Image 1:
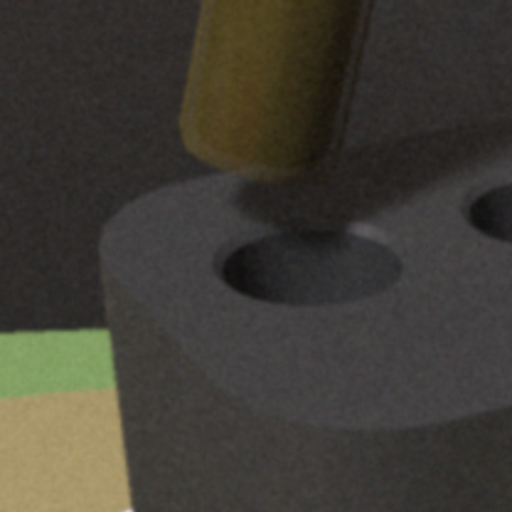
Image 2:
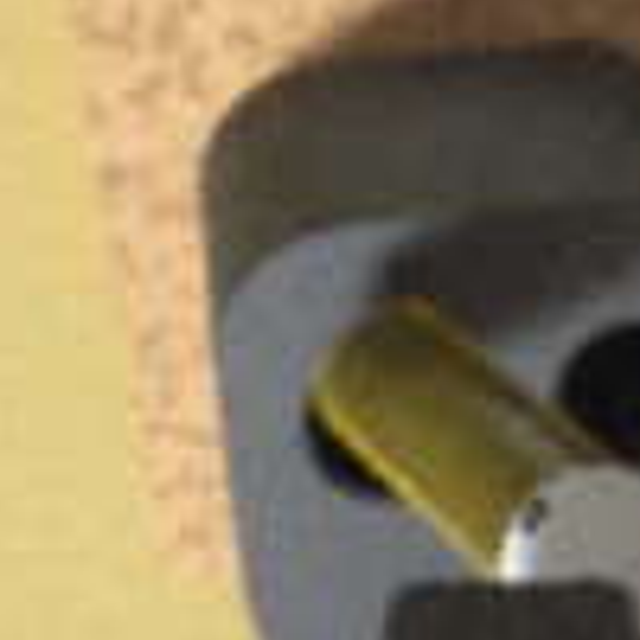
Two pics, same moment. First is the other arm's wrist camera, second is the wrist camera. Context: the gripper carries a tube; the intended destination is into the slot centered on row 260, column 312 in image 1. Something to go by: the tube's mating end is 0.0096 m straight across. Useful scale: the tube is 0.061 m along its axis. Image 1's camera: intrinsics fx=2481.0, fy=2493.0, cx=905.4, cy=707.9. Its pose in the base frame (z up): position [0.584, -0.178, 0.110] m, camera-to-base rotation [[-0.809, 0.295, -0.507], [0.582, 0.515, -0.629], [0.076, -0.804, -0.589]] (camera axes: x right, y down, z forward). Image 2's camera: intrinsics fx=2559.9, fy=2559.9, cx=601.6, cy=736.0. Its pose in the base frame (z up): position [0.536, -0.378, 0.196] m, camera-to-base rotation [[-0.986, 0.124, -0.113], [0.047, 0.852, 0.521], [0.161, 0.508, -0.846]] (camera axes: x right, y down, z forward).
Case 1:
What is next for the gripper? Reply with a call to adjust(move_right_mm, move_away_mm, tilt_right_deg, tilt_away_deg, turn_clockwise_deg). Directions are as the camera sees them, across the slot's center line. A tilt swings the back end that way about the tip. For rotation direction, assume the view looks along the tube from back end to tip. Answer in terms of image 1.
adjust(2.8, -5.5, -16, -7, 0)
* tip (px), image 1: [256, 158]
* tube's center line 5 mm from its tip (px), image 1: [273, 80]
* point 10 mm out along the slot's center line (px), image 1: [301, 104]
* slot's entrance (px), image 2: [389, 425]
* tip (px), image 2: [379, 363]
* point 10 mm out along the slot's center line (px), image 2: [404, 489]
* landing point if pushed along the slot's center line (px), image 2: [373, 338]
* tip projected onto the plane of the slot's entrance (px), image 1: [261, 222]

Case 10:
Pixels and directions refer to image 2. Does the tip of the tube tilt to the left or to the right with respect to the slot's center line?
left

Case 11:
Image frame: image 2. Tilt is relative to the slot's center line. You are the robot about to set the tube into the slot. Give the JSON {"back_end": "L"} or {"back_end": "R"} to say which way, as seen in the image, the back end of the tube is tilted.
{"back_end": "R"}

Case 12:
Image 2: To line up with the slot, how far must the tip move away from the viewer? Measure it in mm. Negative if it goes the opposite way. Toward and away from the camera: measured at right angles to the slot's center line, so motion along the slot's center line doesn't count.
6.2

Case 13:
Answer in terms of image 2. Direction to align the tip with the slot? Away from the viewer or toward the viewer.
away
